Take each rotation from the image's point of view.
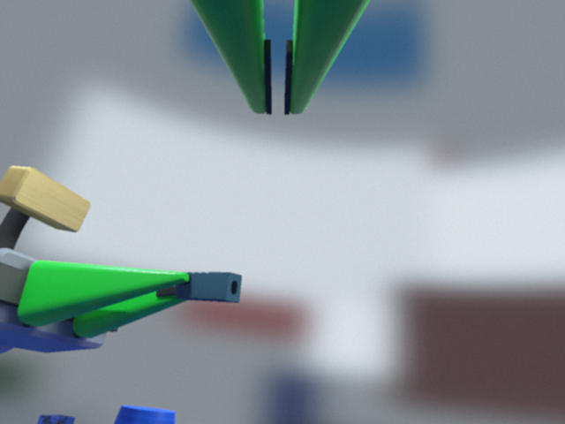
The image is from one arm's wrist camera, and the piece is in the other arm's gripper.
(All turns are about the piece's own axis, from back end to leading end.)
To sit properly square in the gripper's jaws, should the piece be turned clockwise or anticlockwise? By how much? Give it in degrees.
clockwise, 9°
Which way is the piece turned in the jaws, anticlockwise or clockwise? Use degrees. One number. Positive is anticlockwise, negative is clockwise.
9
